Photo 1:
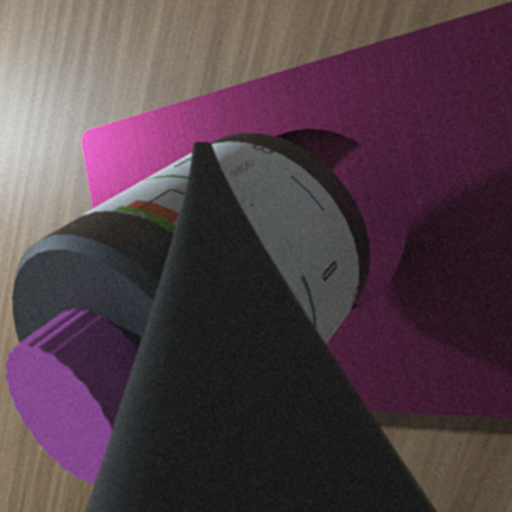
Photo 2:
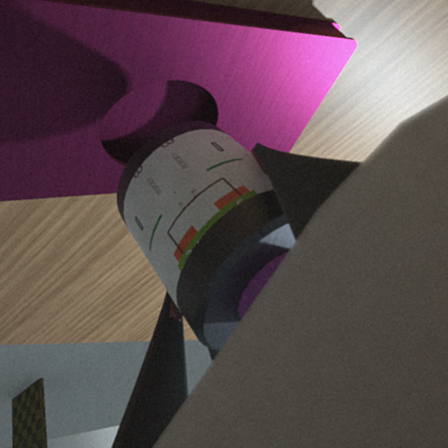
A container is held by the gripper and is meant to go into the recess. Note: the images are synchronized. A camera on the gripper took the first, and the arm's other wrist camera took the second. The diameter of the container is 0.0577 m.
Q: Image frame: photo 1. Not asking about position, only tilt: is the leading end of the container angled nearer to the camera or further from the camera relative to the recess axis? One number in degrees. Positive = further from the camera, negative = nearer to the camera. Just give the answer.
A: -11
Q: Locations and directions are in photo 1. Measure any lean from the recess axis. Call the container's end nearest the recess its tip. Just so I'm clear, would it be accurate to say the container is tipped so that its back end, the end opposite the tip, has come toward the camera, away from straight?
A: No
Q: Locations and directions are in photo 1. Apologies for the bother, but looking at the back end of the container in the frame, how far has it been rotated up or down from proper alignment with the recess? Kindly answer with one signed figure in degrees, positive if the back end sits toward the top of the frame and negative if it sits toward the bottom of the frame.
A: -15°
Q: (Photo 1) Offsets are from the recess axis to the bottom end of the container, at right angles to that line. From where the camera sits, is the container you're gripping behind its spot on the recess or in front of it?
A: In front
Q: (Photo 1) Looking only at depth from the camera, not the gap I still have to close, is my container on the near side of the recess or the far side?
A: It's on the near side.
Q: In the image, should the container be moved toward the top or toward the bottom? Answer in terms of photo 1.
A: Bottom
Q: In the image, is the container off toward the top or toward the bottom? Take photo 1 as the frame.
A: Top
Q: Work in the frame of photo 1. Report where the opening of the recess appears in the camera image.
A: (307, 222)
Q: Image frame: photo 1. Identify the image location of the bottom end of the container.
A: (268, 231)
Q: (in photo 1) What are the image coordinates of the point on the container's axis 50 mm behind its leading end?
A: (153, 332)
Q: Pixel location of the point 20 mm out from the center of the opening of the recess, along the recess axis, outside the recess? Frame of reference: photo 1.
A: (281, 230)
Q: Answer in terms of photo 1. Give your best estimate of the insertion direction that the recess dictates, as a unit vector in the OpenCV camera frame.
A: [0.56, -0.06, 0.83]
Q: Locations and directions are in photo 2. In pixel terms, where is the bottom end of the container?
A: (176, 178)
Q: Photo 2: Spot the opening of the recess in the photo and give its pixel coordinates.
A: (161, 128)
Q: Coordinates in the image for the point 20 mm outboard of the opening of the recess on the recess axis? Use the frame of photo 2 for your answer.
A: (172, 158)
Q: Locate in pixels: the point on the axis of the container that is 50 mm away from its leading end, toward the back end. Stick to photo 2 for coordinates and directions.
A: (246, 254)
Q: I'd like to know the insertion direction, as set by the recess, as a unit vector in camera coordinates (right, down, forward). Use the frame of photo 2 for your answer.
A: [-0.31, -0.69, 0.65]
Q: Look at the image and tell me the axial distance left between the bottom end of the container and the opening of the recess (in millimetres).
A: 31 mm
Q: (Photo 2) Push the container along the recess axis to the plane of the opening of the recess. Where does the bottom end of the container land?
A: (159, 130)
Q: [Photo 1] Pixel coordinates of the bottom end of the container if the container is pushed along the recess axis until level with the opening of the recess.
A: (309, 219)
